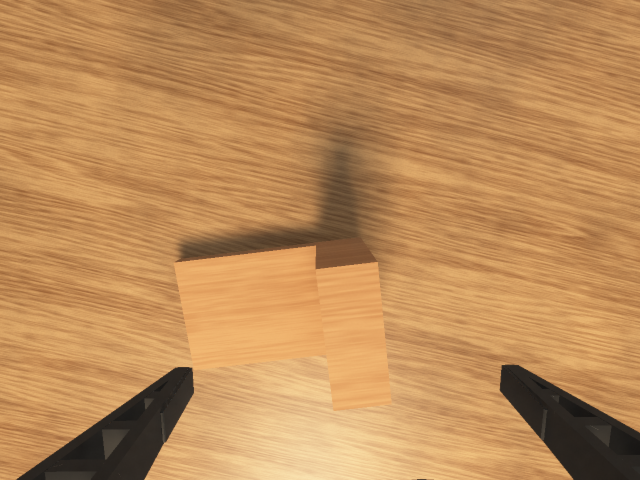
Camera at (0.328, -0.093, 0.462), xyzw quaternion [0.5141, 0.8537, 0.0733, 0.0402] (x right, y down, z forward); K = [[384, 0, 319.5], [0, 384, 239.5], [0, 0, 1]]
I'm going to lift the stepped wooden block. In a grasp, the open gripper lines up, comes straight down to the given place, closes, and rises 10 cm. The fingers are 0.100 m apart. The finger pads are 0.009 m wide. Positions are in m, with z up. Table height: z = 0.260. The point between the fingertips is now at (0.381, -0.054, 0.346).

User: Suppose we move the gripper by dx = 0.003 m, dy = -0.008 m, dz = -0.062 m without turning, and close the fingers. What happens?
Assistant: It's held firmly, and lifts cleanly.

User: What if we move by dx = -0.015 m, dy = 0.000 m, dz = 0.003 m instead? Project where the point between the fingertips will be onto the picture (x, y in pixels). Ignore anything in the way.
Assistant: (370, 344)

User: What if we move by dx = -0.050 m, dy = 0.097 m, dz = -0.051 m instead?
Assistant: (575, 322)
